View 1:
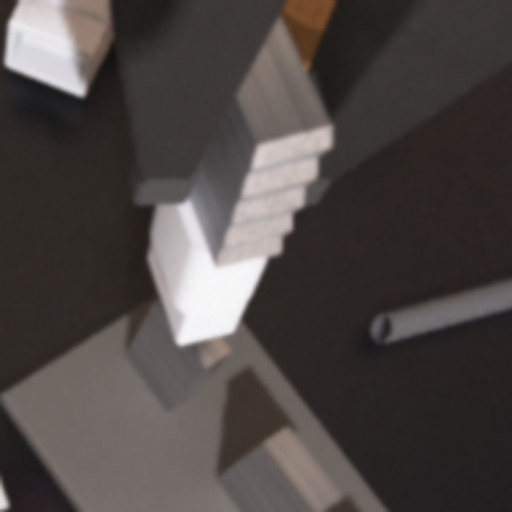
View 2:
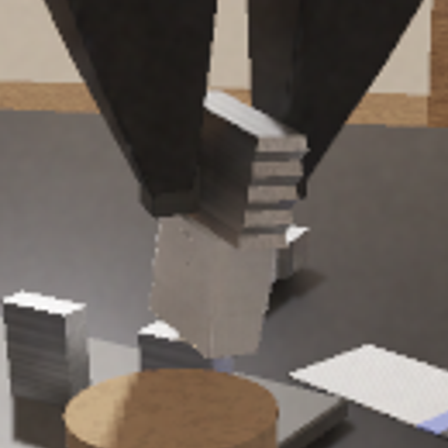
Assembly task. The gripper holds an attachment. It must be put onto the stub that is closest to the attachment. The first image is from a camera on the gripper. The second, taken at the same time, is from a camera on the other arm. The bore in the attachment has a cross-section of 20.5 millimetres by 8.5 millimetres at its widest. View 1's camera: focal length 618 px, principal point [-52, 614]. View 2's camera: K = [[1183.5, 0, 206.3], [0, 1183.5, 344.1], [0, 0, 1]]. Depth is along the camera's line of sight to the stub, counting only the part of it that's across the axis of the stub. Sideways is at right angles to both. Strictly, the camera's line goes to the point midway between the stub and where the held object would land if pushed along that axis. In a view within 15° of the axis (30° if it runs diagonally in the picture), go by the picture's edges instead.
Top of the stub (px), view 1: [193, 326]
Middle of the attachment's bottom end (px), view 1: [189, 293]
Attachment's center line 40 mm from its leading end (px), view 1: [251, 101]
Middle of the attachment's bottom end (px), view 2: [201, 330]
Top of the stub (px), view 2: [184, 334]
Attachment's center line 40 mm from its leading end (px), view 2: [234, 139]
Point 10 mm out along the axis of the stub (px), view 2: [182, 288]
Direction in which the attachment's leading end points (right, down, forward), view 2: [-0.16, 0.89, 0.42]
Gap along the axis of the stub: 2.6 mm
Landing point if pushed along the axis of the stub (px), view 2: [201, 342]
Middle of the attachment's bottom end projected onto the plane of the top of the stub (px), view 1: [184, 300]
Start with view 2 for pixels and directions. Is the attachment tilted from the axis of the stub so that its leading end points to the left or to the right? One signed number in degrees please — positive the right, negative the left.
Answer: -10.5
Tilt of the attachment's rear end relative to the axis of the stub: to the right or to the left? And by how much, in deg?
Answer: Right, 10.5°
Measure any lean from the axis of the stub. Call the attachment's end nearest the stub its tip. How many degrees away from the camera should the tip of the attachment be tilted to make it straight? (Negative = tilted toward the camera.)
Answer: -4.5°
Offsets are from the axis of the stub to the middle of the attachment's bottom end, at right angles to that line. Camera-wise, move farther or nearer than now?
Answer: Farther
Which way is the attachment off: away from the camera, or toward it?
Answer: toward
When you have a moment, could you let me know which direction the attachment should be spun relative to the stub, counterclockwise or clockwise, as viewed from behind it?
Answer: Counterclockwise
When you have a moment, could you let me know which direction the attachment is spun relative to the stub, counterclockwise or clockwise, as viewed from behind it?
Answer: Clockwise
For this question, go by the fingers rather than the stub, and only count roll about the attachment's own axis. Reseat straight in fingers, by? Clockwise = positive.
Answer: +9.8°
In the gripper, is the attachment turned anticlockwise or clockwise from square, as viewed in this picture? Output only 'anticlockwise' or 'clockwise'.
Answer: anticlockwise
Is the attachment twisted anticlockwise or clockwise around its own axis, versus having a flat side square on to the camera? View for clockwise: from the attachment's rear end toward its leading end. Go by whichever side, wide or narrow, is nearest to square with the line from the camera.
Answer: Anticlockwise
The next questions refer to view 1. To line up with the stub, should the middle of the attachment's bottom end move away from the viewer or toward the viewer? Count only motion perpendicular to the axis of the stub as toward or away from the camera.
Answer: Toward
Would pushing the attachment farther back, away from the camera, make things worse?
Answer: Yes
